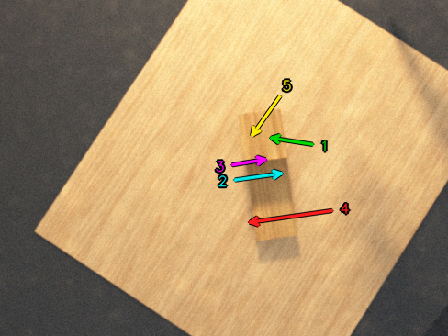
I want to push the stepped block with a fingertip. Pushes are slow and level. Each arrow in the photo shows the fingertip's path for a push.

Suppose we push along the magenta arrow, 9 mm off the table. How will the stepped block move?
It slides along with almost no turn.
